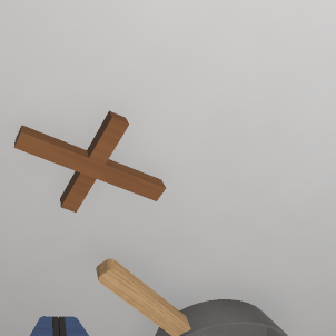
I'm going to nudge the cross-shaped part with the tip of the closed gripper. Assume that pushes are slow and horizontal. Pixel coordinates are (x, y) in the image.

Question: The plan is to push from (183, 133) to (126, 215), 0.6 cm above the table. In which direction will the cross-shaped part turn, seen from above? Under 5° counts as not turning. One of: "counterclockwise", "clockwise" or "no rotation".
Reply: clockwise
